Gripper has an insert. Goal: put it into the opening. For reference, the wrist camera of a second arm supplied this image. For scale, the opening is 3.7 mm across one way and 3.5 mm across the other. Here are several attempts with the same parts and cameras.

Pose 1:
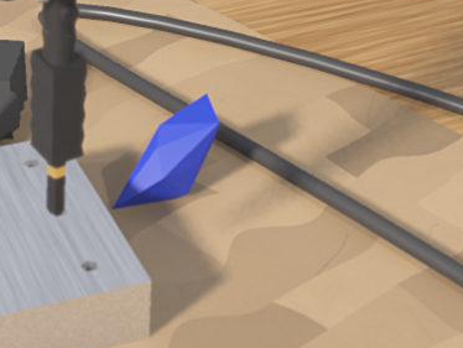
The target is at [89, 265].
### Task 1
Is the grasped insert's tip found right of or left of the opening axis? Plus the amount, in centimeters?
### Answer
left, 0.64 cm
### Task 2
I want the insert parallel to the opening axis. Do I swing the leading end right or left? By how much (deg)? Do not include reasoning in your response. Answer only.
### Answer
right, 2.7°
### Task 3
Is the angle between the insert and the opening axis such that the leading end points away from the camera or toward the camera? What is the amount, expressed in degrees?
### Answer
away, 5.7°
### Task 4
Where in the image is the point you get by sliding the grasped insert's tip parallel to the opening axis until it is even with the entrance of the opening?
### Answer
[58, 287]

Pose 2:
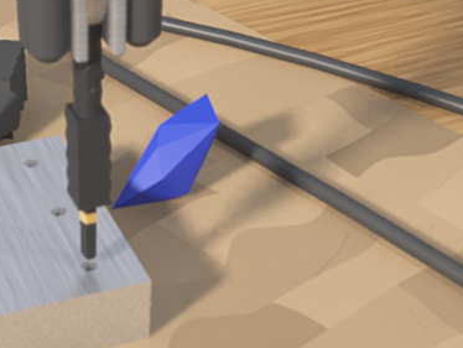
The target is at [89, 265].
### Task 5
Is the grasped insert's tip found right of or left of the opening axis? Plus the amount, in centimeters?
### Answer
0.00 cm
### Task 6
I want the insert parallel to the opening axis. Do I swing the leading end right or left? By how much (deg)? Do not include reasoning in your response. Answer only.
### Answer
0.0°
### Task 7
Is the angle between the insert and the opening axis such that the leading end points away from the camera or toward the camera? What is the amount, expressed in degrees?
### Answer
0.0°
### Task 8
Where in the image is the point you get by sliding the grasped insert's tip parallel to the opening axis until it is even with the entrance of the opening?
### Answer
[89, 265]

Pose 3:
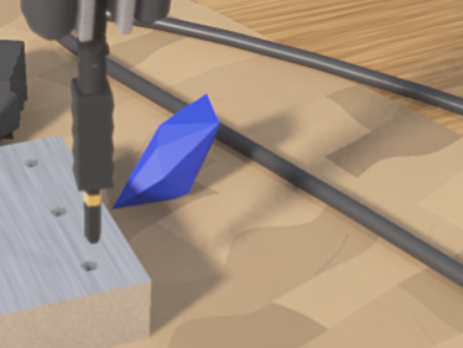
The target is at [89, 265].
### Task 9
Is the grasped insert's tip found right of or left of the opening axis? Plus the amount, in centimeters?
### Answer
right, 0.08 cm
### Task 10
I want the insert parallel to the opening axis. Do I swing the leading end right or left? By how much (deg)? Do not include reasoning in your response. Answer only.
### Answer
right, 0.1°
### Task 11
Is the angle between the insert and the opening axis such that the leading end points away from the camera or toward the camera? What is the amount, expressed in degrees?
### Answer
toward, 0.1°
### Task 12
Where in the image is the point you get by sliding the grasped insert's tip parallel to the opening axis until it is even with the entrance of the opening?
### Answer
[93, 276]

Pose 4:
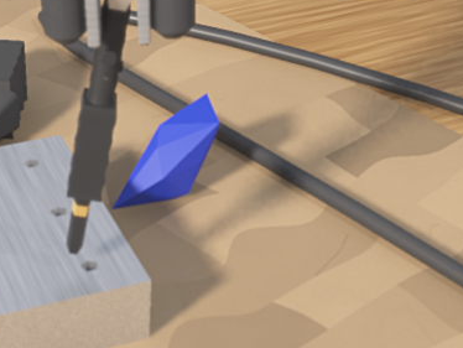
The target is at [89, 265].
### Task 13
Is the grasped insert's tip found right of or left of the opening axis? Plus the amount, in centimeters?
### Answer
left, 0.32 cm
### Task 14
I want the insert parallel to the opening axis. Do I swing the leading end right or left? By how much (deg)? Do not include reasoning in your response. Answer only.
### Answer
right, 9.7°
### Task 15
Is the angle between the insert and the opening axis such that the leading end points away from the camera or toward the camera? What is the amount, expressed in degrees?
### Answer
toward, 3.3°
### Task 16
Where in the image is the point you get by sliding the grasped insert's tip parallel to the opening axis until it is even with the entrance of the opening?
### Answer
[73, 269]

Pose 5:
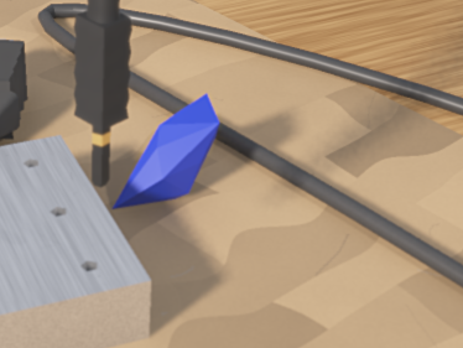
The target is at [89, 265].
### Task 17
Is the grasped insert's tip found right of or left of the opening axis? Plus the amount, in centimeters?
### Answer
right, 0.22 cm
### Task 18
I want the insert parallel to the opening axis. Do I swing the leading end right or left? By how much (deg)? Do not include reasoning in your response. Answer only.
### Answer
right, 1.1°
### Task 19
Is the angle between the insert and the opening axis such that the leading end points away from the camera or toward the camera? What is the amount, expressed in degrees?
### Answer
toward, 0.5°
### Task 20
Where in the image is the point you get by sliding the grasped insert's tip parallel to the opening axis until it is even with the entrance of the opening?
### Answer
[100, 267]
